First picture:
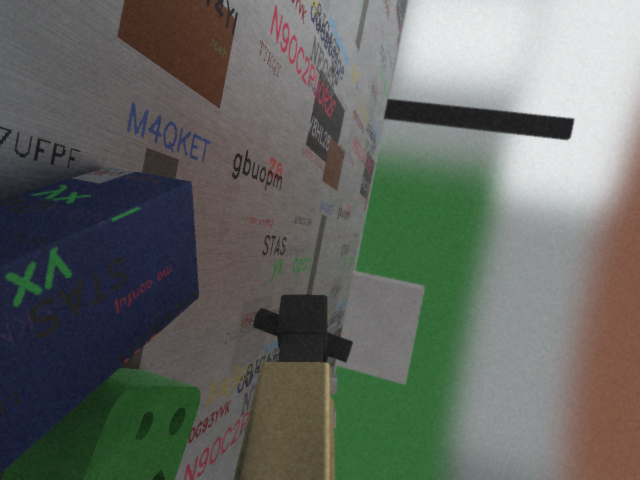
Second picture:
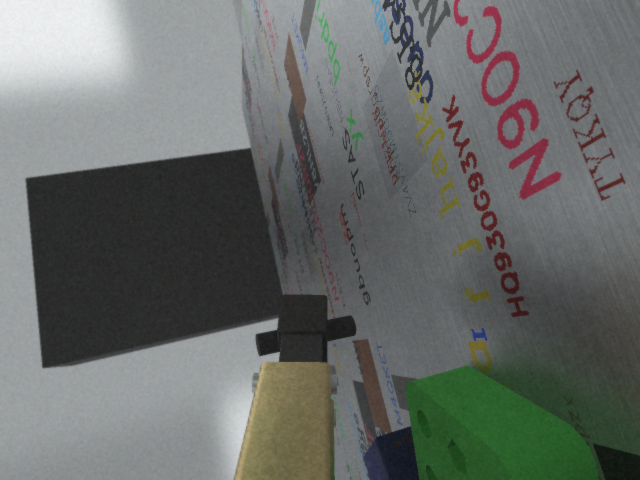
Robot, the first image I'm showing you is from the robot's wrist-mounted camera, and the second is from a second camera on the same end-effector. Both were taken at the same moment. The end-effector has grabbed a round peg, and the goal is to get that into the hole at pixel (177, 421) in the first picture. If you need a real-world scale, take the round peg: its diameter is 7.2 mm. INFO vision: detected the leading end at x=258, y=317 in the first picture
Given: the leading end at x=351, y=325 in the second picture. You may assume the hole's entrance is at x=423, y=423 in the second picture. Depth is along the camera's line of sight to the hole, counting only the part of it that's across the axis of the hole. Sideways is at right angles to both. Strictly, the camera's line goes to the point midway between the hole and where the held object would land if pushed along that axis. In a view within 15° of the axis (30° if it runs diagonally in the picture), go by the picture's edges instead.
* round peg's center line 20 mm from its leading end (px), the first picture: x=311, y=337
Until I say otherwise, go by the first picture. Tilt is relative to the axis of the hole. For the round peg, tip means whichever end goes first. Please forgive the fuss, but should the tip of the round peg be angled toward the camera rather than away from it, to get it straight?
No
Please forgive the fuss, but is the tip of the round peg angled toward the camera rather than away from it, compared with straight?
Yes
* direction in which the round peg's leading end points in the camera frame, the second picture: [0.94, -0.12, 0.32]
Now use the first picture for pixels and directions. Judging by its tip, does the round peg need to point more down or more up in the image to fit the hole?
down
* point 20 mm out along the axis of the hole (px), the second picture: x=355, y=445
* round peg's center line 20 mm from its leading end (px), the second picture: x=297, y=336
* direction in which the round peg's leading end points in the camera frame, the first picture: [-0.93, -0.30, 0.22]
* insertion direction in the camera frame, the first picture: [-0.95, -0.19, 0.25]
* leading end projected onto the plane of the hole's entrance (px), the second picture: x=367, y=321
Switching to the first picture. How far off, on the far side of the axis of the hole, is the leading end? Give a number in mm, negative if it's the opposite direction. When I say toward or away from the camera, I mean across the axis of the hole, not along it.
19
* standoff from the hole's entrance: 6 mm
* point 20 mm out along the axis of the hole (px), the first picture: x=242, y=443
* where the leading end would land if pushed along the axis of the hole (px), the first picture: x=242, y=313
